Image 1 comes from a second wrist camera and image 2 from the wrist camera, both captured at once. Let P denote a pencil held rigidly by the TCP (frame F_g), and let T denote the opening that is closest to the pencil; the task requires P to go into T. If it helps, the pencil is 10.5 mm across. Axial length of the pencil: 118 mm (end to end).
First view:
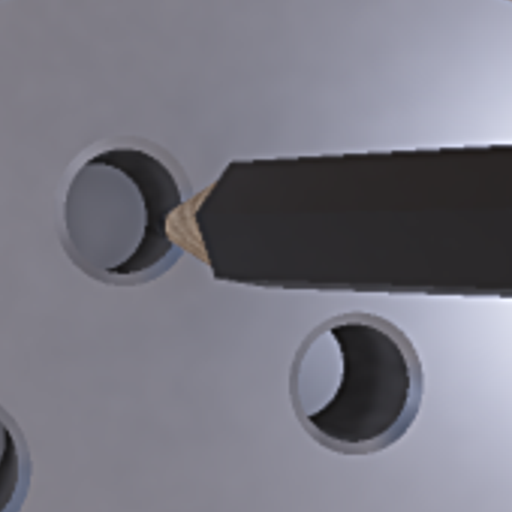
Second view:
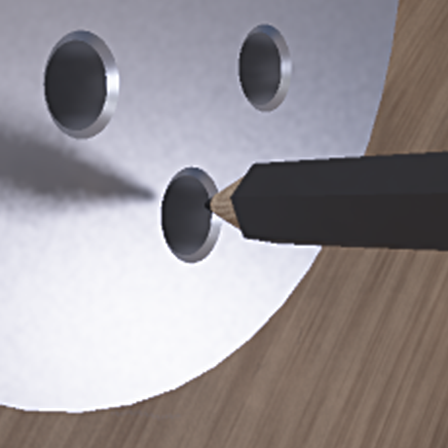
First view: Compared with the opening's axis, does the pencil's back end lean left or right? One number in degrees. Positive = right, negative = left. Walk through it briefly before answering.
Leading end at (160, 226)
30 mm back along its center line: (351, 224)
If it were straight, that would be at (218, 219)
The difference has a component of 138.0 px right
At about 13.41 px/mm, that's 138.0 / 13.41 = 10.3 mm
Its back end leans asin(10.3 / 30) = 20° that way, so its leading end points left
Final answer: 20

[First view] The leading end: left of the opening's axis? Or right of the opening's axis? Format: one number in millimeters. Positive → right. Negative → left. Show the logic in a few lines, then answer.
Leading end at (160, 226), opening at (125, 210)
Gap along the axis ≈ 5.1 mm
Pushed straight in, it lands at (152, 227)
Its miss has a component of 27.7 px right
Scale that way ≈ 10.74 px/mm
Offset = 27.7 / 10.74 = 2.6 mm
Final answer: 2.6

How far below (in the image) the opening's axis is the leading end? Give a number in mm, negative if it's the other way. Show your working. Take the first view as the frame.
Leading end at (160, 226), opening at (125, 210)
Gap along the axis ≈ 5.1 mm
Pushed straight in, it lands at (152, 227)
Its miss has a component of 16.6 px down in the image
Scale that way ≈ 11.43 px/mm
Offset = 16.6 / 11.43 = 1.5 mm
Final answer: 1.5
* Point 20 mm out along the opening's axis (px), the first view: (154, 204)
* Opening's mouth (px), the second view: (192, 215)
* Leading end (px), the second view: (207, 204)
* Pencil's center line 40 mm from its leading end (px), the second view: (384, 202)
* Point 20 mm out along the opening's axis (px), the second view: (304, 217)
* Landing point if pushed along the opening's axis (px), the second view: (180, 204)

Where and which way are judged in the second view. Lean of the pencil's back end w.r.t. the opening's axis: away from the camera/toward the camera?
Toward
